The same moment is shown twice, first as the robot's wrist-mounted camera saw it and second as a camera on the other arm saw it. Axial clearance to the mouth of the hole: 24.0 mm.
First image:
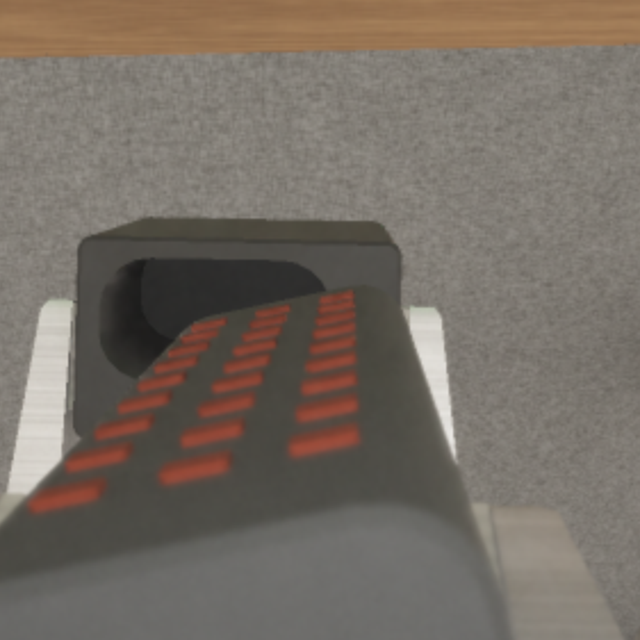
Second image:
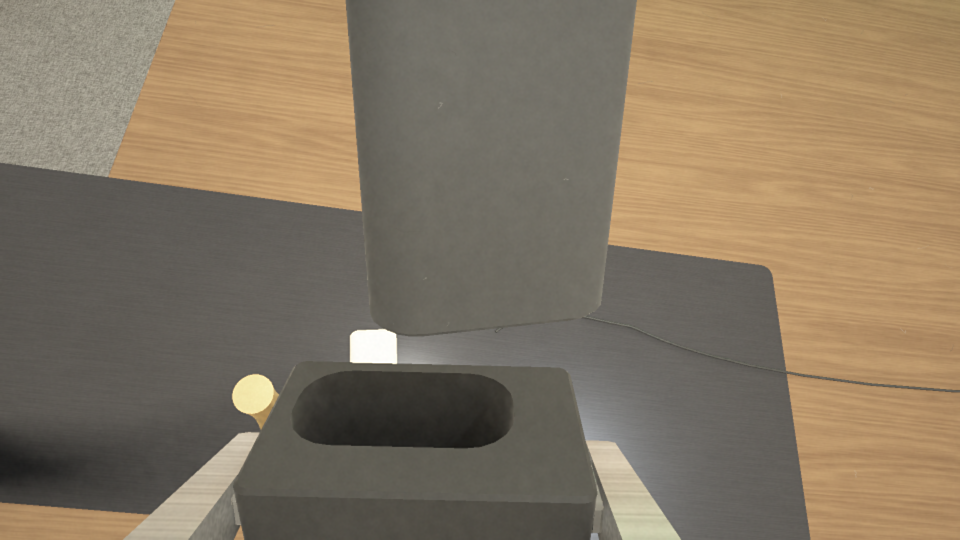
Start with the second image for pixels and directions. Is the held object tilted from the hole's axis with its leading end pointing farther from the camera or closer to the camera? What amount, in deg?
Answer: 0°
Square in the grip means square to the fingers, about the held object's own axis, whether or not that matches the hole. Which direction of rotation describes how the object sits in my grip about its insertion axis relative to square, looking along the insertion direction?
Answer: Counterclockwise
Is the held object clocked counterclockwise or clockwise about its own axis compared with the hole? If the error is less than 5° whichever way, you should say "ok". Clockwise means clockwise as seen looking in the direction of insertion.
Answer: counterclockwise
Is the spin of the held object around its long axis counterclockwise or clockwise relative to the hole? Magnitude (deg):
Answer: counterclockwise, 13°
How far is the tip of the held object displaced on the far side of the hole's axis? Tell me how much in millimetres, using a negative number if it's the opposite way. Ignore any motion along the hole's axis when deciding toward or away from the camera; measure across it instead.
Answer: -3.6
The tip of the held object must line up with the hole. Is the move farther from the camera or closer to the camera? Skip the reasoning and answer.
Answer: farther
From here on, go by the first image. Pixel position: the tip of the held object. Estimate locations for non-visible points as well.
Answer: (292, 358)
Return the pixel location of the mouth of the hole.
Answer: (214, 320)
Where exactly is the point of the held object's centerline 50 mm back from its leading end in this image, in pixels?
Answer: (274, 422)
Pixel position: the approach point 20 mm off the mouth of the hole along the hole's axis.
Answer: (203, 336)
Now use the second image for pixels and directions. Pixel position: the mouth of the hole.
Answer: (404, 406)
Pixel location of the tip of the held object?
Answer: (486, 302)
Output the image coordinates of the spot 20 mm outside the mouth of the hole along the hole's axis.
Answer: (401, 313)
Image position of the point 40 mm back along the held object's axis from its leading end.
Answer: (491, 45)
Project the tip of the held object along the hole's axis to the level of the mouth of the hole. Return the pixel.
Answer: (482, 417)
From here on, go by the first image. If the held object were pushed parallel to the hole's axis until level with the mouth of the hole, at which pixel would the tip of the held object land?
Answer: (296, 337)
